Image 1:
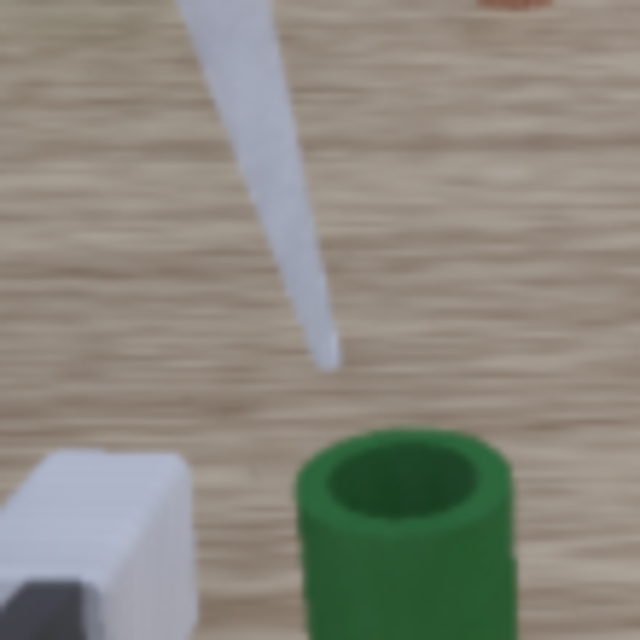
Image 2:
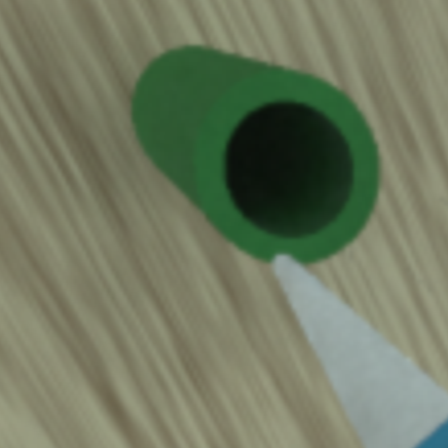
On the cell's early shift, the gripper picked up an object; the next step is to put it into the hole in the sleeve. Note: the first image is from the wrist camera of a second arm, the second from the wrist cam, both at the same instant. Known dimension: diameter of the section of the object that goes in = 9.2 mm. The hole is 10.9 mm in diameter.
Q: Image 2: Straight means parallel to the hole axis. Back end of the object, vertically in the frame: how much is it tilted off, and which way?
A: 10°, down

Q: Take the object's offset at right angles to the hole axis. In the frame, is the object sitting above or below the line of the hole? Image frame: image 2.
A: Below

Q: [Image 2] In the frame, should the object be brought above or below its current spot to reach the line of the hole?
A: Above

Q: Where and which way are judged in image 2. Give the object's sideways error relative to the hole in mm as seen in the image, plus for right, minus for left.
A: -2.2 mm

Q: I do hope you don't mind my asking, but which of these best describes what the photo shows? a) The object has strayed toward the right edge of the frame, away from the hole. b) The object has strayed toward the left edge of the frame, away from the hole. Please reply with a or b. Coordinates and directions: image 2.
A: b

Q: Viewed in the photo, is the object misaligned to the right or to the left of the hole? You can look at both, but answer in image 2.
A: Left

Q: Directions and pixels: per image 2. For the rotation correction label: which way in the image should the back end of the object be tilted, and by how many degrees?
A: Left, 4°

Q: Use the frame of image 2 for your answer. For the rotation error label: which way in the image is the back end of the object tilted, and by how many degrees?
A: Right, 4°

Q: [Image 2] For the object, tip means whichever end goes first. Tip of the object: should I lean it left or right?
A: Right.
